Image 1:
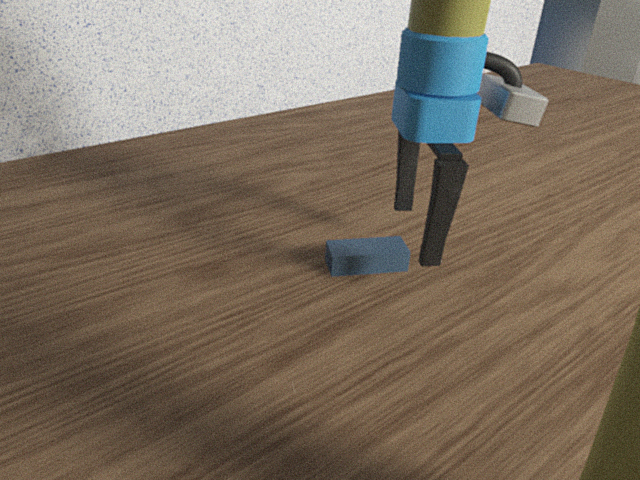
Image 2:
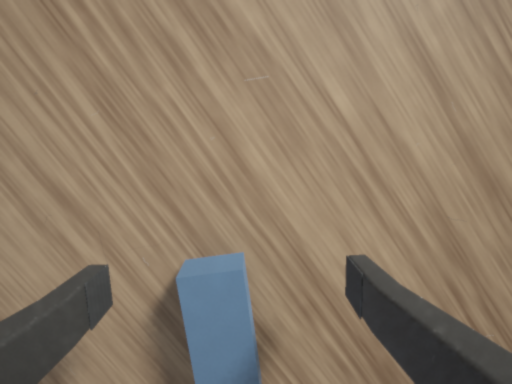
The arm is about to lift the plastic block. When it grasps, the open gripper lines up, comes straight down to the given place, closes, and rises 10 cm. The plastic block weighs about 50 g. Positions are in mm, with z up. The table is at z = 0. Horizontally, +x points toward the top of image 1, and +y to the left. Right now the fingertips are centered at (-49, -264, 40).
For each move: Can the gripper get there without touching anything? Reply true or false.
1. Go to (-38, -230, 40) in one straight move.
true
